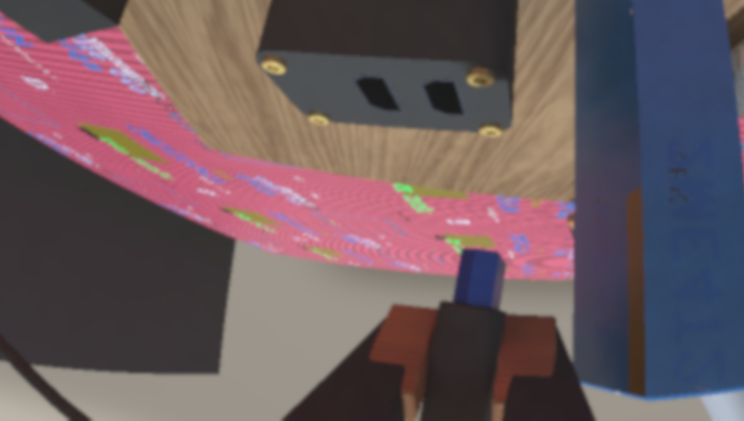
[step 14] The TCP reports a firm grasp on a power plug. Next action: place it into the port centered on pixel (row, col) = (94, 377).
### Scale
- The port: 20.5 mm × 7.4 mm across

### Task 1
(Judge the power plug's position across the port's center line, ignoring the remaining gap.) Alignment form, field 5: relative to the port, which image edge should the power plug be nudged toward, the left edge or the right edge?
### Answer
Left edge
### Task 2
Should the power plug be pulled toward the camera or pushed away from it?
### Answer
pushed
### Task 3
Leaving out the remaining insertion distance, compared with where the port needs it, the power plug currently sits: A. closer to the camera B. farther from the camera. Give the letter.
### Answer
A
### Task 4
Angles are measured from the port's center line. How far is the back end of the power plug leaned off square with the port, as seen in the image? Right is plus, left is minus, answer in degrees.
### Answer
-6°
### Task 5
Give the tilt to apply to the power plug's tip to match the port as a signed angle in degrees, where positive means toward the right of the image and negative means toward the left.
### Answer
-6°
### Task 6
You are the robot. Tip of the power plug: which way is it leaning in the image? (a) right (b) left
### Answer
a
